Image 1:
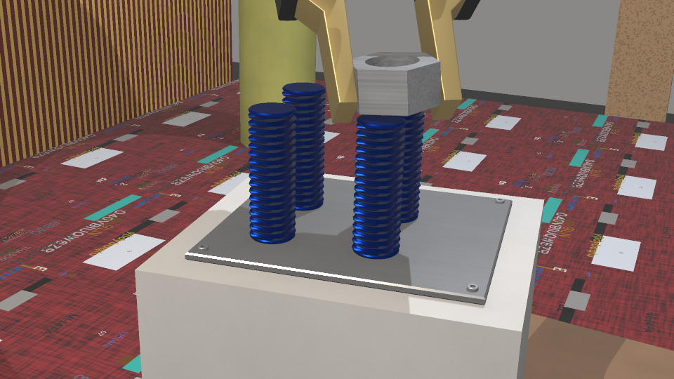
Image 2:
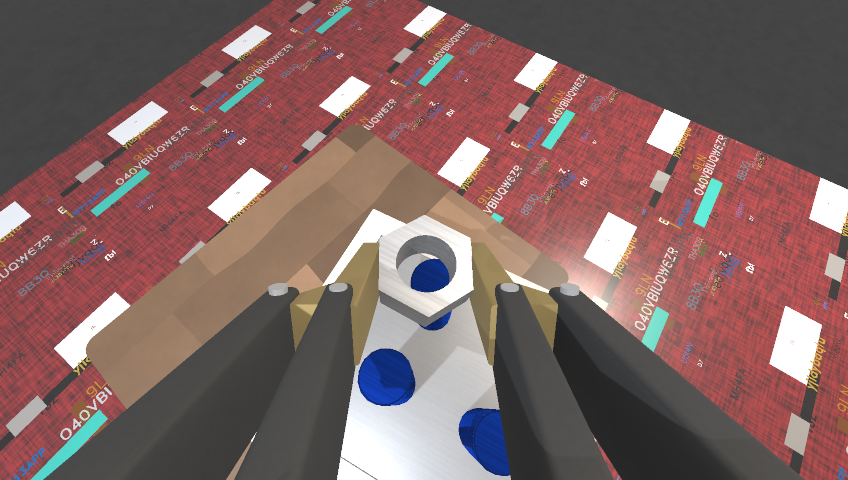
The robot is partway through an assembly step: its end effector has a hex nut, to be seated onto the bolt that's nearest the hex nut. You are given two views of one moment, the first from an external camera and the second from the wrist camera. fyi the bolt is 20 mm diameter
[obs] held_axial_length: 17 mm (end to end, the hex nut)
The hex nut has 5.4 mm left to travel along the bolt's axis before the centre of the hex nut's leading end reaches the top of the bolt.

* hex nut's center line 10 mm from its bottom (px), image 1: (392, 78)
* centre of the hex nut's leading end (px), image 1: (393, 104)
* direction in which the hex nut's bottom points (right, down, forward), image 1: [0.05, 0.93, 0.35]
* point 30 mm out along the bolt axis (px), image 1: (384, 41)
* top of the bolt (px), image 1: (381, 118)
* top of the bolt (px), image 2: (434, 280)
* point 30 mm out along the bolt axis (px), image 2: (437, 251)
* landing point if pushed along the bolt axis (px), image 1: (392, 117)
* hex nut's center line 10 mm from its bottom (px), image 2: (424, 269)
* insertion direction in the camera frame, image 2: [0.00, 0.42, 0.91]
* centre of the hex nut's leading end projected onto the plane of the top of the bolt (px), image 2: (422, 282)

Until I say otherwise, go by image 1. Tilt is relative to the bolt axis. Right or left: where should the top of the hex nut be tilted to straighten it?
right

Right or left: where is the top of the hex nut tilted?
left

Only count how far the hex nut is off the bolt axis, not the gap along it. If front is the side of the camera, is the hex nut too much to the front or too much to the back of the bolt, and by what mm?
Too much to the back, 2 mm.

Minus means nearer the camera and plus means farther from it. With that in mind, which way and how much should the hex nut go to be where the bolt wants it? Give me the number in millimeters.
-2 mm
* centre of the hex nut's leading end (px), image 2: (422, 278)
